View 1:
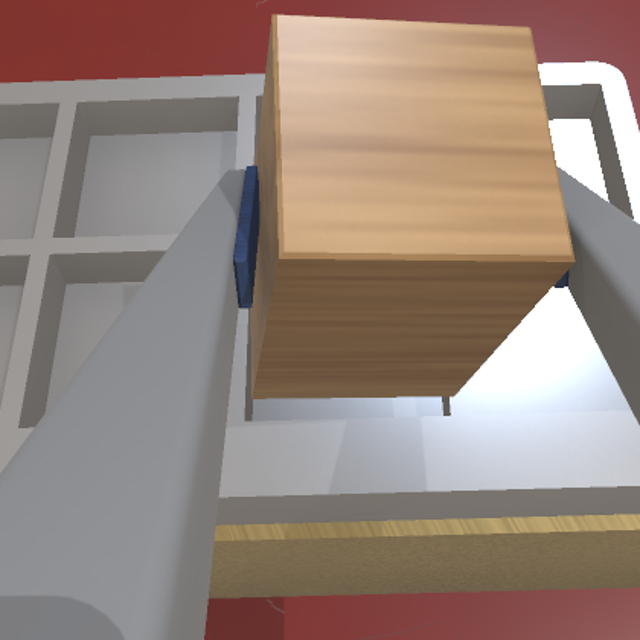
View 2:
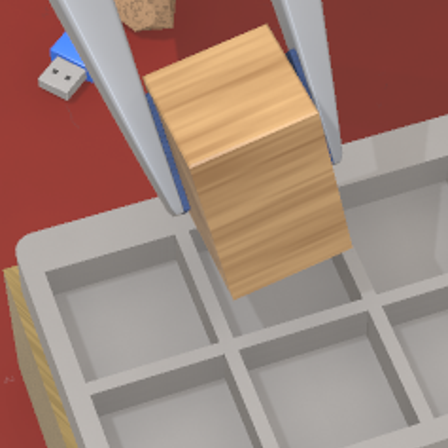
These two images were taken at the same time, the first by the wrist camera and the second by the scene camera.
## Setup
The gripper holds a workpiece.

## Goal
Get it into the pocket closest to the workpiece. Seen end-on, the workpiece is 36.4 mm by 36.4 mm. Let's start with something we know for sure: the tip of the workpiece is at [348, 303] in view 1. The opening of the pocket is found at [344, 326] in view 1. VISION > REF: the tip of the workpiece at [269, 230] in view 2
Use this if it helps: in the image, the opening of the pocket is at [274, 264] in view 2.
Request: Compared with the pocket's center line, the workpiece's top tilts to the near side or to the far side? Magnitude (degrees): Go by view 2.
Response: Far side, 3 degrees

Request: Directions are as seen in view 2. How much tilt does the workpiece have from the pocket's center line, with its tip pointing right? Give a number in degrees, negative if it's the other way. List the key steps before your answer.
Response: Tip at [269, 230]
50 mm back along its center line: [235, 114]
If it were straight, that would be at [271, 120]
The difference has a component of 36.5 px left
At about 3.79 px/mm, that's 36.5 / 3.79 = 9.6 mm
Its top leans asin(9.6 / 50) = 11° that way, so its tip points right
Answer: 11

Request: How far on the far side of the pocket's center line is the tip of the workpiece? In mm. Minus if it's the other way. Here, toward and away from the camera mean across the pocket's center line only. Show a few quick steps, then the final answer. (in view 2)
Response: View 2: tip at [269, 230], pocket at [274, 264]
View 1: tip at [348, 303], pocket at [344, 326]
Let g be the gap along the axis, d the offset away from view 2's camera, and s the offset to the right in view 2
s ≈ -1.7 mm
In view 2 it looks 9.6 mm out along the axis: 0.57 g + 0.83 d = 9.6
In view 1 it looks 4.2 mm out along the axis: 0.46 g - 0.83 d + 0.32 s = 4.2
Solving: g = 13.9 mm, d = 2.0 mm
Answer: 2.0

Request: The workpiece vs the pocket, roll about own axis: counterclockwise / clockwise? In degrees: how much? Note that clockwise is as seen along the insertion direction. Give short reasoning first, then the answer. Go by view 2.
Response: Across its tip, its midline runs from [212, 255] to [326, 205]
Matched to the pocket, that would run from [212, 253] to [327, 207]
So it's rolled about 2° counterclockwise
Answer: Counterclockwise, 2 degrees
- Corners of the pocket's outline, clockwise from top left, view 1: [250, 247], [434, 241], [450, 415], [244, 421]
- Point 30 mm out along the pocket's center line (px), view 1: [341, 246]
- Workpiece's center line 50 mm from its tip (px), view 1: [403, 164]
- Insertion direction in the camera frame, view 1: [0.03, 0.54, 0.84]
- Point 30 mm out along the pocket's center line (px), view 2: [276, 202]
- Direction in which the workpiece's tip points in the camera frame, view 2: [0.15, 0.59, 0.79]
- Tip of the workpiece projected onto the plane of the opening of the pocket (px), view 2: [269, 258]
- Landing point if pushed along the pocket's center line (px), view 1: [349, 337]
